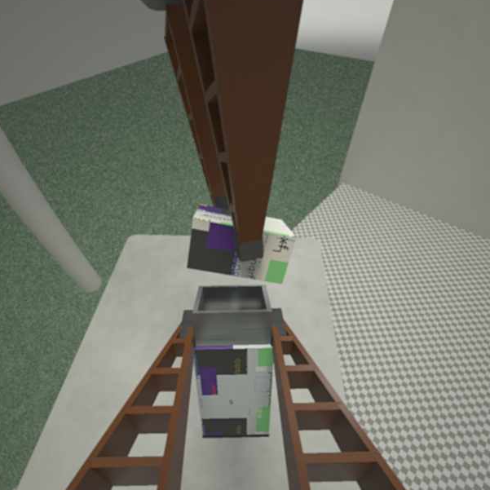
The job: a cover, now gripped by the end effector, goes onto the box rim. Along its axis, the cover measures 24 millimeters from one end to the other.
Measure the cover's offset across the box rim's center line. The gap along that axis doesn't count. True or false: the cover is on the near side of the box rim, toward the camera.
False
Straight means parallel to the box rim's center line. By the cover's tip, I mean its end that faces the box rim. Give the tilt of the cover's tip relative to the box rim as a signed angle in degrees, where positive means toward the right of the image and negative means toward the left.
-12°
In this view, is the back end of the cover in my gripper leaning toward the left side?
No
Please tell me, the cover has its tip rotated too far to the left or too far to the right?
Too far to the left.
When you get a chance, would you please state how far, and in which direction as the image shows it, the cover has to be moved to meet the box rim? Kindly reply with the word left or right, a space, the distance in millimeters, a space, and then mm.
left 1.6 mm
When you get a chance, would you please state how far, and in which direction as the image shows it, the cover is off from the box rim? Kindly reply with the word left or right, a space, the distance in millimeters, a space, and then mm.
right 1.6 mm
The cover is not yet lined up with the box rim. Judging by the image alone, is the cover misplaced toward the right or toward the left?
Toward the right
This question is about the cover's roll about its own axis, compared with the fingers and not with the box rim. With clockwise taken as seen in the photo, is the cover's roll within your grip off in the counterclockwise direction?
No
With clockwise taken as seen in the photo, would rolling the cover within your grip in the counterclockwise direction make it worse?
No
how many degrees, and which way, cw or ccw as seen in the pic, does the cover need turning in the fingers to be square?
13° ccw
